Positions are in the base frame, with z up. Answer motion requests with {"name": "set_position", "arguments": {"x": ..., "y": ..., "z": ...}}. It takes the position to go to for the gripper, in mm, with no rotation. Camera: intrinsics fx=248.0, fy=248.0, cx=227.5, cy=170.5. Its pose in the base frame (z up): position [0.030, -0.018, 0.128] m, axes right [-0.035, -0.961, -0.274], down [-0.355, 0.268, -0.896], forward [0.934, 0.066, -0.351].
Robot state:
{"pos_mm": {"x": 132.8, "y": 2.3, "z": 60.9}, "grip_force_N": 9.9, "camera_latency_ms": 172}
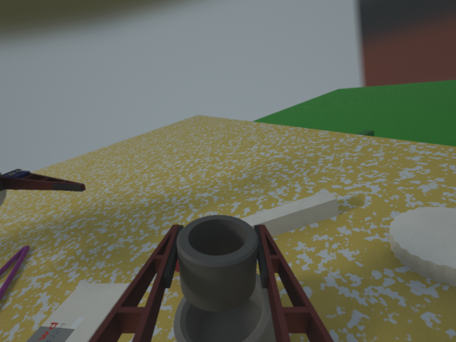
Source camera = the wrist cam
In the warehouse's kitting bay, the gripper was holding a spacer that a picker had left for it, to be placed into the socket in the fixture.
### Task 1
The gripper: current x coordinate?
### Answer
132.8 mm
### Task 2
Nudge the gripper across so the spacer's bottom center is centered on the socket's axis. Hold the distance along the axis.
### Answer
{"name": "set_position", "arguments": {"x": 131.4, "y": 4.9, "z": 60.9}}
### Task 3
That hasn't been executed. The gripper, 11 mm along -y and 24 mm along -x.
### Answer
{"name": "set_position", "arguments": {"x": 108.8, "y": -8.7, "z": 60.9}}
